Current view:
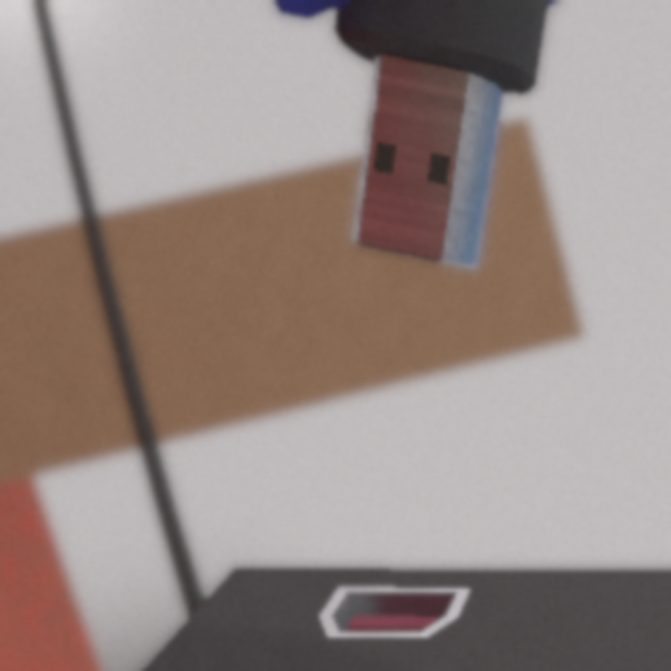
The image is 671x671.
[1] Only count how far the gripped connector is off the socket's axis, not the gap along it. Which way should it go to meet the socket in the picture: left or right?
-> Left

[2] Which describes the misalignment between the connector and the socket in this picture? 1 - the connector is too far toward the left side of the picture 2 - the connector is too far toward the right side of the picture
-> 2

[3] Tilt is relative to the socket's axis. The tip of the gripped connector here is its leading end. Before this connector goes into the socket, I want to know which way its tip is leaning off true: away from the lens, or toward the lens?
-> Toward the lens

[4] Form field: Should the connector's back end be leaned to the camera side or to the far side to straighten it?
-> The back end should be leaned 8° to the camera side.

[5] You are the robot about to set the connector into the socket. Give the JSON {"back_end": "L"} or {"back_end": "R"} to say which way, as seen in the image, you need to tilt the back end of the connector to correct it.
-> {"back_end": "L"}

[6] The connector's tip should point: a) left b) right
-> b

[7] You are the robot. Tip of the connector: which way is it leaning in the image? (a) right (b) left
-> b
